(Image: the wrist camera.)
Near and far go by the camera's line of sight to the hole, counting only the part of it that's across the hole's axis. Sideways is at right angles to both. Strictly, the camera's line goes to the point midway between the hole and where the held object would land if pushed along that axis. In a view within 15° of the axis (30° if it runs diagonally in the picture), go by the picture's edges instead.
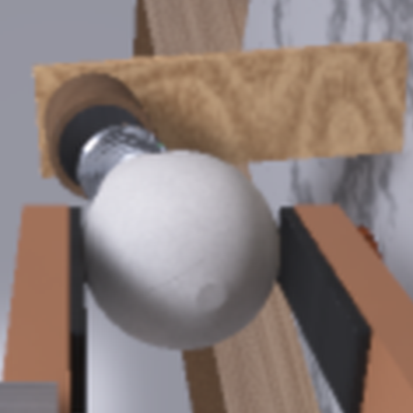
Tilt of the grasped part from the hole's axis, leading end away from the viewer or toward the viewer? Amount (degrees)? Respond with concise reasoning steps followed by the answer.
If it were straight, the grasped part would be seen about 17° from end-on
It's seen about 25° from end-on
Its rear end leans 25 - 17 = 8° away from the viewer, so its leading end points toward the viewer
=> Toward, 8°
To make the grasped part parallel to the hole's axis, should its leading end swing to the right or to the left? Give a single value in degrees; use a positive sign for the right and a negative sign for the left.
5
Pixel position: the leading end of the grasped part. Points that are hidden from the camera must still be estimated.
(121, 166)
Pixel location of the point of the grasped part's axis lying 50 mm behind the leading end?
(211, 296)
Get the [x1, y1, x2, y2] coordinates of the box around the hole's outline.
[57, 104, 148, 192]
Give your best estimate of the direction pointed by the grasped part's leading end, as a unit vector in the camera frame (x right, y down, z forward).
[-0.18, -0.37, 0.91]
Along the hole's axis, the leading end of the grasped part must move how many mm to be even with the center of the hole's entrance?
Can't tell exactly from this far: probably 0 to 18 mm. A closer look would settle it.
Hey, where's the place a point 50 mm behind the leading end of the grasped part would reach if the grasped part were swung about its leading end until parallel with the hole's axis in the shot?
(165, 269)
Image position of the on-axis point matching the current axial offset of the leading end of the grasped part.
(110, 168)
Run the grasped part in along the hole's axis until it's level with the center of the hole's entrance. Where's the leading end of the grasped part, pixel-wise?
(113, 147)
